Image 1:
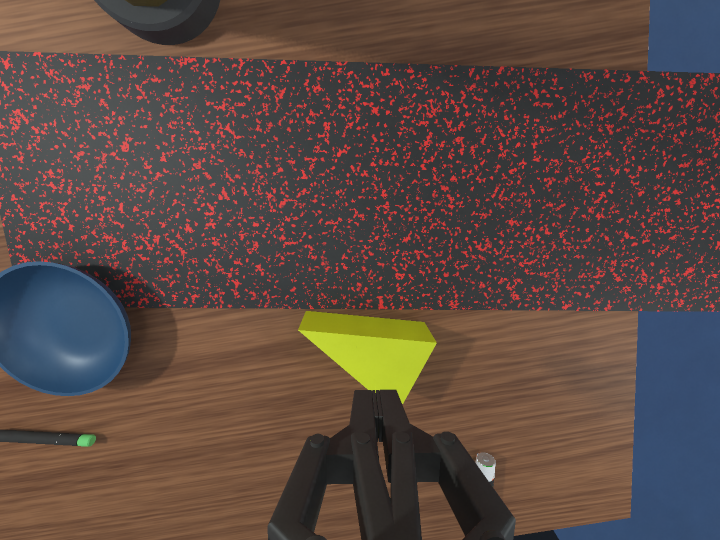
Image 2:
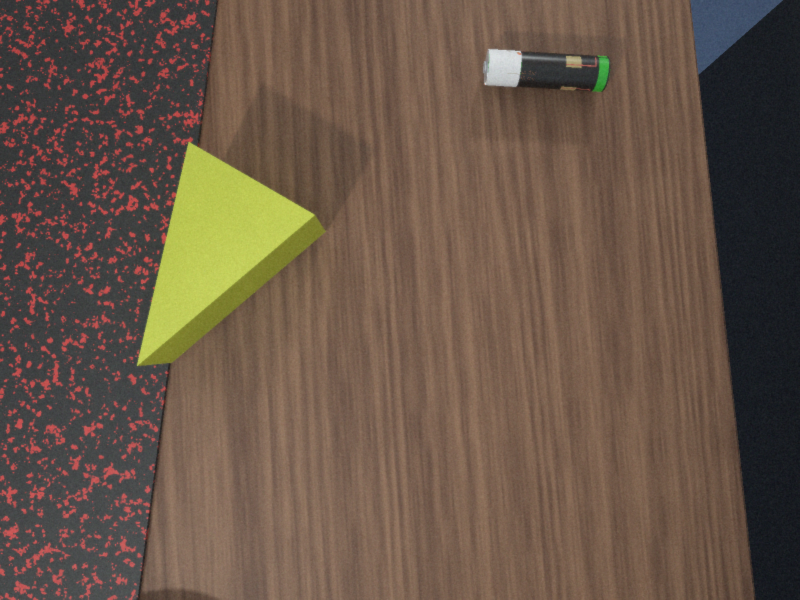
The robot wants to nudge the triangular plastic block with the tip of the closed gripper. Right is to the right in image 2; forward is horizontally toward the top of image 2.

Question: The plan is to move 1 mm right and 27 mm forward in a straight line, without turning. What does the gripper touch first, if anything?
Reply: Nothing
